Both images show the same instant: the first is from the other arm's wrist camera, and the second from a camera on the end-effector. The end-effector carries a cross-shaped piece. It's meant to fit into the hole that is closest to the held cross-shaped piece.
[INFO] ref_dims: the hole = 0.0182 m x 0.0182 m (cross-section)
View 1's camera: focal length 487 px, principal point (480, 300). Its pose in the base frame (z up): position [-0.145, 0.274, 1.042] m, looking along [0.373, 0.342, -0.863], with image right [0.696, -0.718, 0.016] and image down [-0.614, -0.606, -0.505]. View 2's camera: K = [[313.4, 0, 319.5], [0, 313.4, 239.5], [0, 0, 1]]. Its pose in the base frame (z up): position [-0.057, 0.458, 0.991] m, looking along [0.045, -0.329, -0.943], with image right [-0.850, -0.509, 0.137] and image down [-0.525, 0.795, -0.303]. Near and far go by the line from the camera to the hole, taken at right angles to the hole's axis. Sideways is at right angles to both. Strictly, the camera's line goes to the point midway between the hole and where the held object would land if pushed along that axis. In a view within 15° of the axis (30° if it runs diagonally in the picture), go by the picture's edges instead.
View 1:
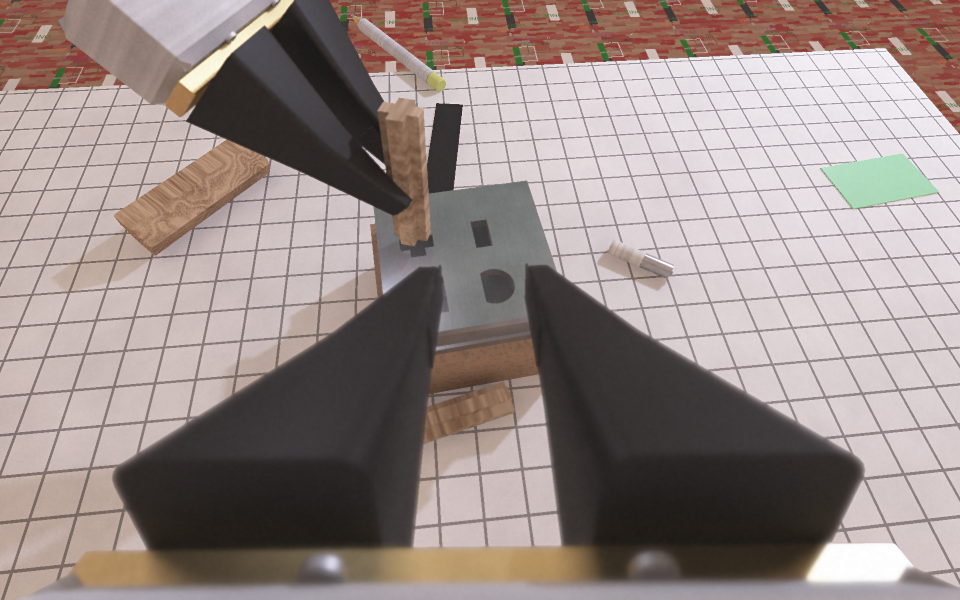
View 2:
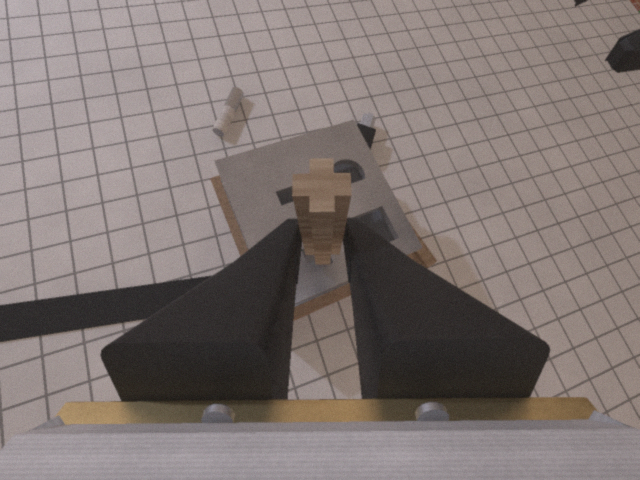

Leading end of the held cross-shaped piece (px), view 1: (412, 233)
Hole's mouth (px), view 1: (416, 242)
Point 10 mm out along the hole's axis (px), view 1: (414, 231)
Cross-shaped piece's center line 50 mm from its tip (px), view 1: (404, 151)
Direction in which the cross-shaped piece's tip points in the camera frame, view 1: [-0.04, 0.63, 0.78]
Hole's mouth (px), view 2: (319, 250)
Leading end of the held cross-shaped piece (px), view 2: (322, 247)
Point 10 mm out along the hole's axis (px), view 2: (322, 244)
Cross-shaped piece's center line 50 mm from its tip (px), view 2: (322, 210)
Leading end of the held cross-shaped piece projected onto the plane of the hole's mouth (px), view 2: (320, 252)
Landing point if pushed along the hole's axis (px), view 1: (414, 243)
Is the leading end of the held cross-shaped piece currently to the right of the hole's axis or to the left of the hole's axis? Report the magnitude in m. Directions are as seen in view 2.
Right, 0.001 m
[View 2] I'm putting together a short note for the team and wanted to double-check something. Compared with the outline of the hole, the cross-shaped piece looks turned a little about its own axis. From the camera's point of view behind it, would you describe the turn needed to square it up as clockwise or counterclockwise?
Counterclockwise
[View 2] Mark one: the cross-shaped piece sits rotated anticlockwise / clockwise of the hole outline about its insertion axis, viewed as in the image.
clockwise
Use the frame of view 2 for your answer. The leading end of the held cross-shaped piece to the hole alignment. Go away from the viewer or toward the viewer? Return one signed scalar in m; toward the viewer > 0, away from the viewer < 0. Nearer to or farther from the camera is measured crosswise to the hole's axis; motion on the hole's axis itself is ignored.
-0.001
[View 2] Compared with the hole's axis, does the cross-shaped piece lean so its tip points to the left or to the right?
Right
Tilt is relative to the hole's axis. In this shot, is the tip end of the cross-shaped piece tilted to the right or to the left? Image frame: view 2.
It's tilted to the right.
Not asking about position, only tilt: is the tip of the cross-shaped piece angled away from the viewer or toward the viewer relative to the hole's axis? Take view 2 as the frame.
Away
